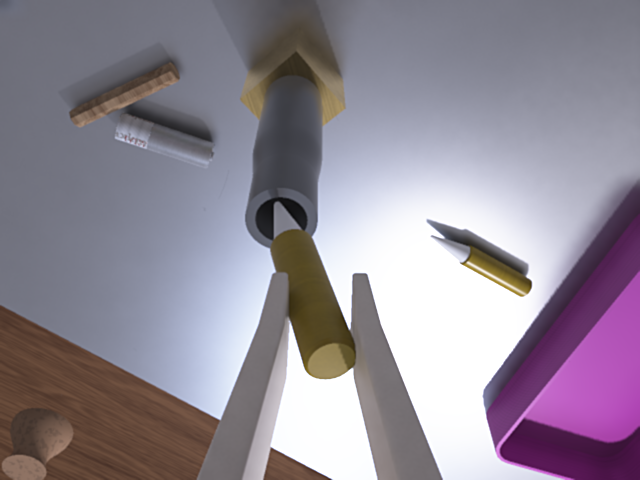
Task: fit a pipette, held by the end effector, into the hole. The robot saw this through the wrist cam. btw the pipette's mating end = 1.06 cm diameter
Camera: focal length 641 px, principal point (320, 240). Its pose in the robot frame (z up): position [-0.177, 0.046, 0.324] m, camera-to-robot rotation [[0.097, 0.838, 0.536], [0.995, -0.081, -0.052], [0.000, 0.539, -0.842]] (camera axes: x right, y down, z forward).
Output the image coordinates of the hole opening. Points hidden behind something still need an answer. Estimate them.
(281, 220)

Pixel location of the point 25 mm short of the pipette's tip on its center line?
(292, 246)

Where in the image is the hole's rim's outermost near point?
(283, 197)

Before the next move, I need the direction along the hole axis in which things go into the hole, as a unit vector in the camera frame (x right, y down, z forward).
[0.00, -0.54, 0.84]

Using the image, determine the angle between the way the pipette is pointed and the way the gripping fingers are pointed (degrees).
13

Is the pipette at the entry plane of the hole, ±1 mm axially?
yes

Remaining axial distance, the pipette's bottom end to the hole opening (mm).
0.4 mm

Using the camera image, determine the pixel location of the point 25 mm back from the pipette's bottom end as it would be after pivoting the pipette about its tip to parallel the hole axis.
(272, 247)

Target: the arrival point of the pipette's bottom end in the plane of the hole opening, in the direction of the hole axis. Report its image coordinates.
(277, 204)

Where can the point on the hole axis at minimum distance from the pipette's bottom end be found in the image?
(281, 220)

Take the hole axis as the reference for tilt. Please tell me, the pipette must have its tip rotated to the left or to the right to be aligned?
To the right.

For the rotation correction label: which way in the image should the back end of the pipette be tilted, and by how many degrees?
Left, 13°

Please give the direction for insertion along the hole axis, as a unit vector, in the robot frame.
[0.00, 0.00, -1.00]

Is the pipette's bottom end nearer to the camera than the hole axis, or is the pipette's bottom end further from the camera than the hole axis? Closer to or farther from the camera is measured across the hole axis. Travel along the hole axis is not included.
nearer

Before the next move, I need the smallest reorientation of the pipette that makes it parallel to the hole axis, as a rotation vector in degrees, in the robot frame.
[13, -1, 0]

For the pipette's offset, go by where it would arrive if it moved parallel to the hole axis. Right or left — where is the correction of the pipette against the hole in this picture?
Right

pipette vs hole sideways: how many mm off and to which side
1.8 mm, left

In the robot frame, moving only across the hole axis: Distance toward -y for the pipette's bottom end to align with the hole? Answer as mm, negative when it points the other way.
-0.5
